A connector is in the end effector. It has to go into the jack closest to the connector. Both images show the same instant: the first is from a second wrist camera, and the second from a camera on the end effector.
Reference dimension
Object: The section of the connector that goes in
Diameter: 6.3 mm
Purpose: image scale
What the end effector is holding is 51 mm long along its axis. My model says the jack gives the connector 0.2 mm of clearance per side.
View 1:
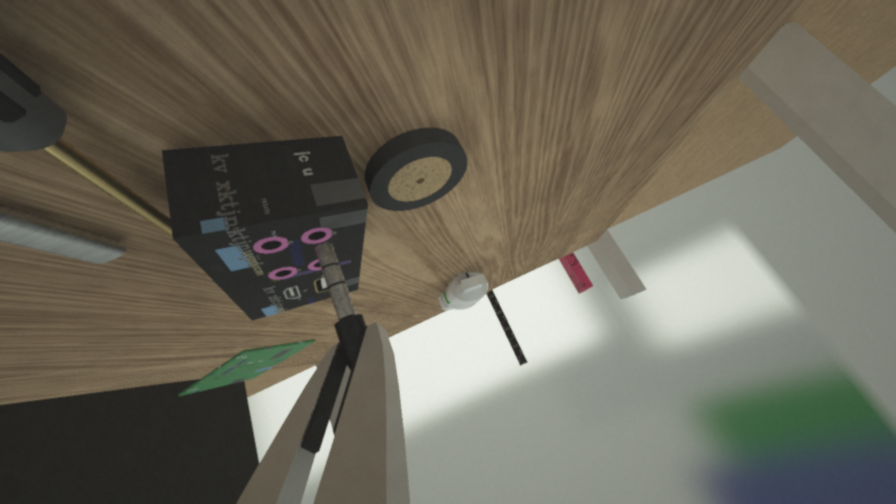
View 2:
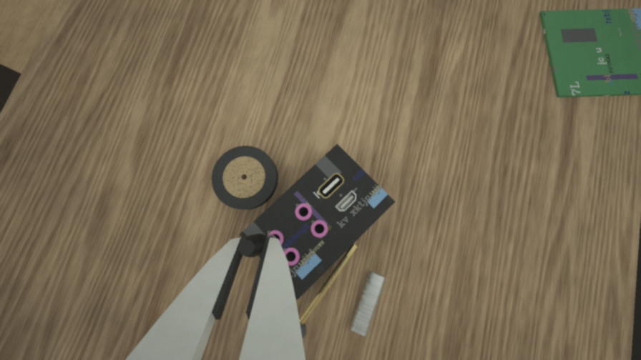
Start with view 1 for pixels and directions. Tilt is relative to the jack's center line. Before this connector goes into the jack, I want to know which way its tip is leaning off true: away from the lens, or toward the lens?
Toward the lens

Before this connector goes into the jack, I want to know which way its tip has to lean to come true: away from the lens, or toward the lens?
Away from the lens

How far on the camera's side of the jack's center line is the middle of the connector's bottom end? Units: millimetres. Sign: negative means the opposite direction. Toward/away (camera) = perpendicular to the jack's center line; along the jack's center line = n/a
0.8

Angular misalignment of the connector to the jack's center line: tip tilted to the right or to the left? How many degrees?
Left, 2°

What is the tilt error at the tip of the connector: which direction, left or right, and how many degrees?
Left, 2°
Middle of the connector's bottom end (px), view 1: x=323, y=245
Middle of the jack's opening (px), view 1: x=317, y=235
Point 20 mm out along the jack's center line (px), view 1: x=331, y=282
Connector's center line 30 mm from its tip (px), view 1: x=348, y=319
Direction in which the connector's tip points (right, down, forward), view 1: [-0.40, -0.87, 0.27]
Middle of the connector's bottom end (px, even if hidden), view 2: x=271, y=239
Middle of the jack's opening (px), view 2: x=274, y=238
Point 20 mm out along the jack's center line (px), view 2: x=268, y=242
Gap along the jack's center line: 4.9 mm
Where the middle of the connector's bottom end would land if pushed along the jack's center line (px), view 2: x=273, y=238
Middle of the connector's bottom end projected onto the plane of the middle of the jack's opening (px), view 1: x=319, y=234
